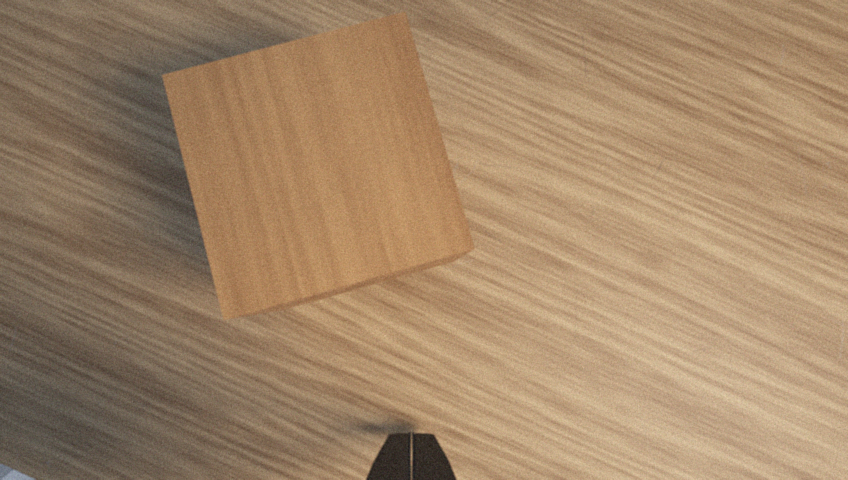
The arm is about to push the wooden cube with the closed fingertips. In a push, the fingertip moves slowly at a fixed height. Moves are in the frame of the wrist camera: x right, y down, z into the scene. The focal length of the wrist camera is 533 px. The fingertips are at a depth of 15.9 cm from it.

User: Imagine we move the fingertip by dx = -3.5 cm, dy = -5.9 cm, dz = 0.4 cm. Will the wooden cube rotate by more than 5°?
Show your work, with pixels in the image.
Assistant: The push goes from (411, 438) to (296, 242).
In the image, it goes mostly up.
The center of mass is at (335, 185). Projected to the push's height, it's at (345, 198).
The push's line passes left of the center of mass.
Pushing up, left of the center of mass, turns it clockwise.
Answer: Yes.
